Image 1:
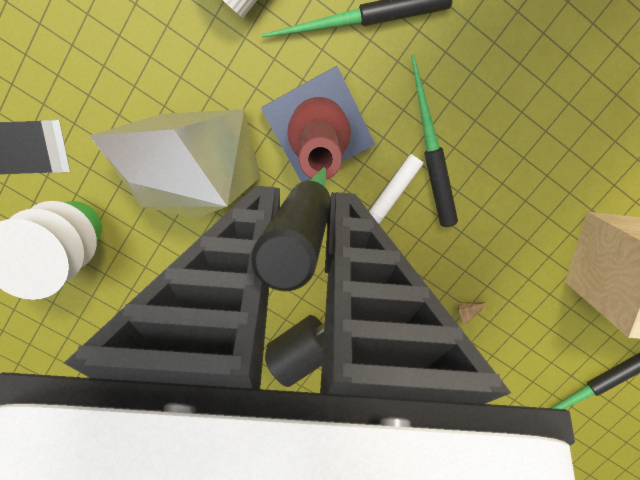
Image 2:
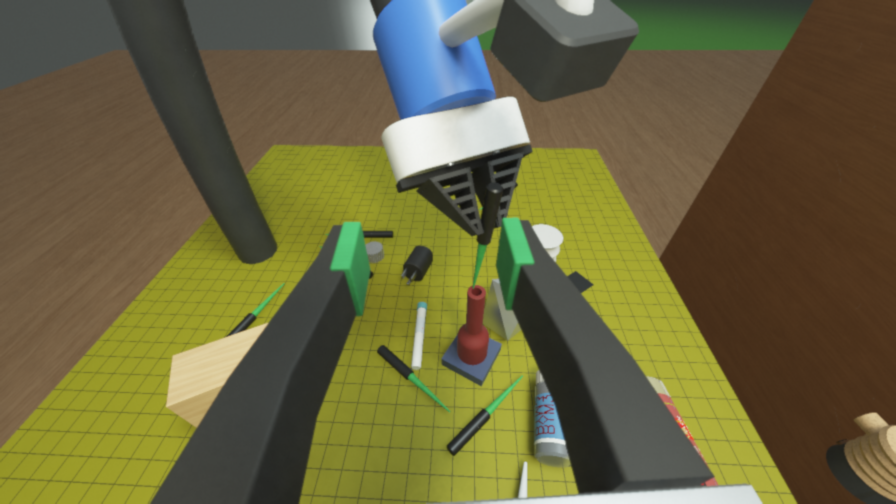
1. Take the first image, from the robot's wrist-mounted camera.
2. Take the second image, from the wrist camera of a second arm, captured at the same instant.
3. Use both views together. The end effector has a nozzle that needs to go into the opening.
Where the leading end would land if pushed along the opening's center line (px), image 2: [473, 289]
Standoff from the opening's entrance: 2.7 mm
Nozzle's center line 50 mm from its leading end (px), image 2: [482, 243]
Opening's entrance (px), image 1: [320, 159]
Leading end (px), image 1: [323, 169]
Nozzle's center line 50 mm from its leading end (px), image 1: [310, 199]
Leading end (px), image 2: [473, 287]
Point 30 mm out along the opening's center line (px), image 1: [321, 177]
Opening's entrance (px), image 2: [476, 291]
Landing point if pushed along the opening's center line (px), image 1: [323, 168]
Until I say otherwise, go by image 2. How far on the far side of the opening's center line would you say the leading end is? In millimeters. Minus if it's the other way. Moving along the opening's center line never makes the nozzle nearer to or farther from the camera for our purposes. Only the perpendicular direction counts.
1.7
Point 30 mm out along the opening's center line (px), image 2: [478, 266]
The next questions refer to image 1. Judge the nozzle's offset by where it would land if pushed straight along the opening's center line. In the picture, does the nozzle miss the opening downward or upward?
It misses downward in the picture.
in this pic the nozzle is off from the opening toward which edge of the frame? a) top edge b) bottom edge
b
